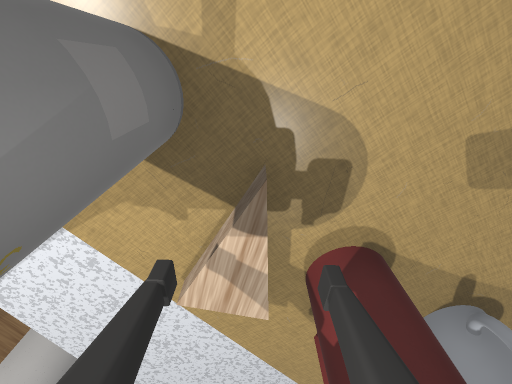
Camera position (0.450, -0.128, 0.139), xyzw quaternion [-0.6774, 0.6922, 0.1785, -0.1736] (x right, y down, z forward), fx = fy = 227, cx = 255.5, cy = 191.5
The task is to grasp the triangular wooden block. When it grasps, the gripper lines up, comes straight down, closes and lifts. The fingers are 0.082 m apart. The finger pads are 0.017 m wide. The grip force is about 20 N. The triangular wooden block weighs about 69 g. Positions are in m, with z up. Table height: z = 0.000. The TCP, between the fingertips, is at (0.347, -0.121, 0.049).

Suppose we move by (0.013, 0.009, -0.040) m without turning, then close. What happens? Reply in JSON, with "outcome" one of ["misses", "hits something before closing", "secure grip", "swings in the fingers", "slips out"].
{"outcome": "secure grip"}

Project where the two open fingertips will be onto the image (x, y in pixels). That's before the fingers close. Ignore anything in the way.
(177, 214) and (295, 218)
